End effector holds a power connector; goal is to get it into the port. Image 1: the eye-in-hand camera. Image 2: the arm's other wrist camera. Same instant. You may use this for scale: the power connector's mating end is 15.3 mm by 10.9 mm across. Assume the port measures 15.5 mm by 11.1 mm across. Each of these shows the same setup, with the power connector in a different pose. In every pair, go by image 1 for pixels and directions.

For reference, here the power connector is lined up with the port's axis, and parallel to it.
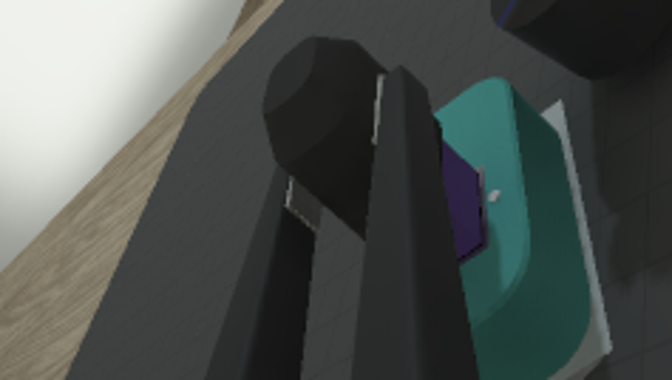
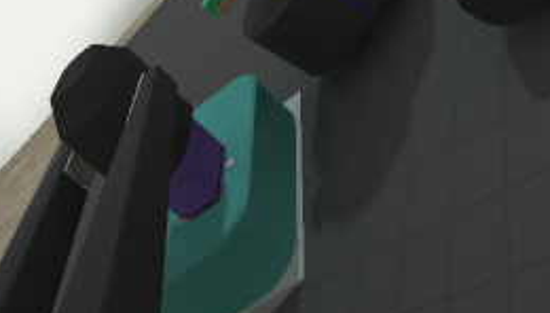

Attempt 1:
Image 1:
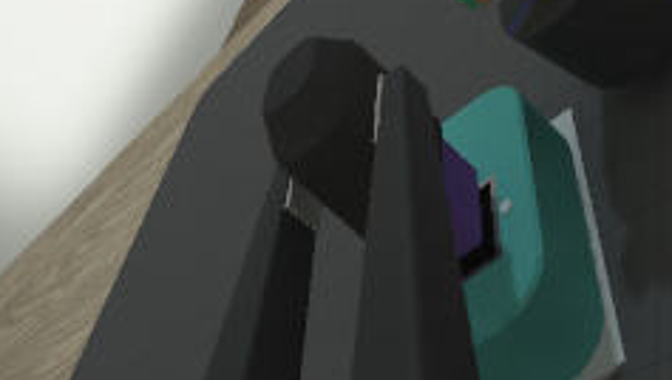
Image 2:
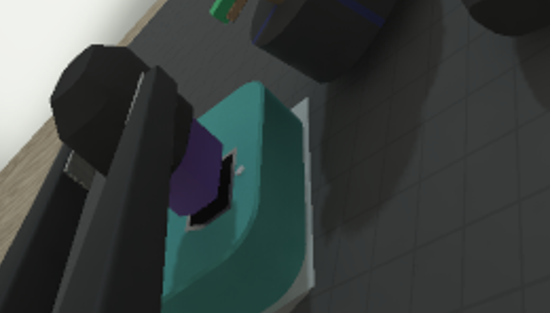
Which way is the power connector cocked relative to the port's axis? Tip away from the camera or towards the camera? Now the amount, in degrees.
towards, 0.2°

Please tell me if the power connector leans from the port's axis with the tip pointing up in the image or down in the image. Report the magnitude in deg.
up, 0.4°

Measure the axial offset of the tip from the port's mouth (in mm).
2.8 mm

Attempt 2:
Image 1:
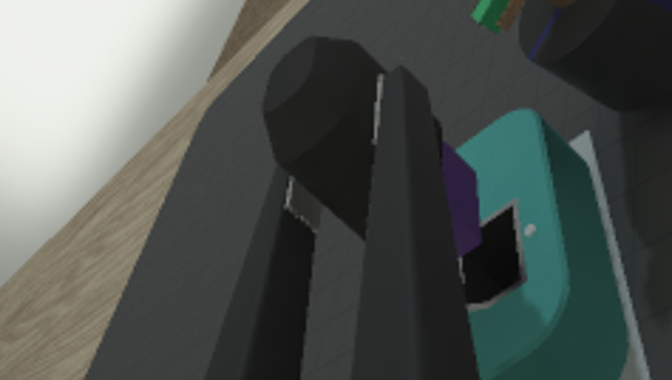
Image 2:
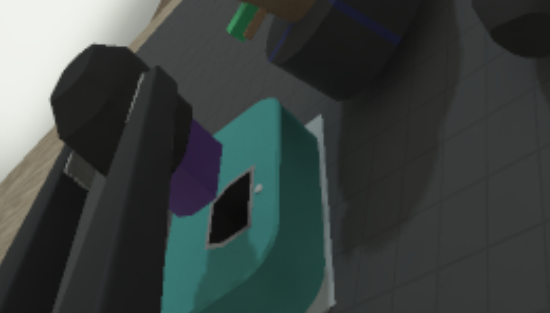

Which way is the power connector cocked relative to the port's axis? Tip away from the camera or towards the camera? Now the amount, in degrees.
towards, 0.1°

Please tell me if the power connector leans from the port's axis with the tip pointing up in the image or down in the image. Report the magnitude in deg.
down, 0.1°

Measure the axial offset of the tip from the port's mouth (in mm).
8.9 mm

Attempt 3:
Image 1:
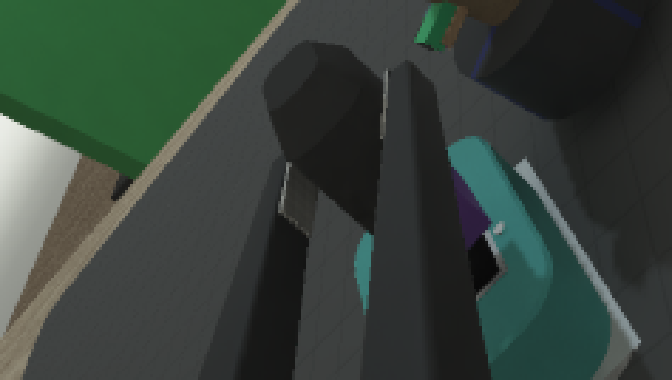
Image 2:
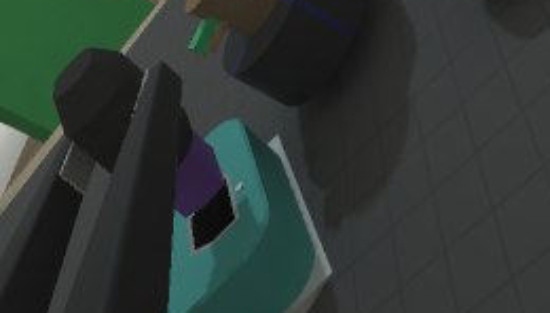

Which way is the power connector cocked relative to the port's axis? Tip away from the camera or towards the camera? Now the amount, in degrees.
away, 0.5°

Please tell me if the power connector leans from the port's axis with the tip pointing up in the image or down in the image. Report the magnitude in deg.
up, 0.3°

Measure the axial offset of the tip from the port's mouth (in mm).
8.3 mm
